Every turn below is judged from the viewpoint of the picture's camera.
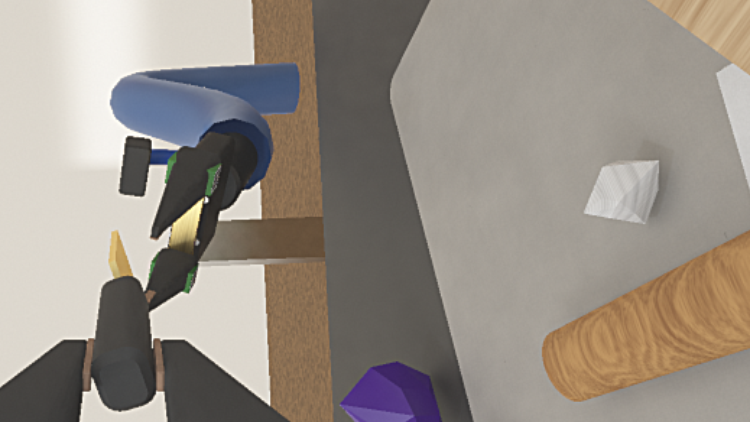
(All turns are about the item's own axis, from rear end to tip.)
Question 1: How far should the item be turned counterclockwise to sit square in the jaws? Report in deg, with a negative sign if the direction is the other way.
-18
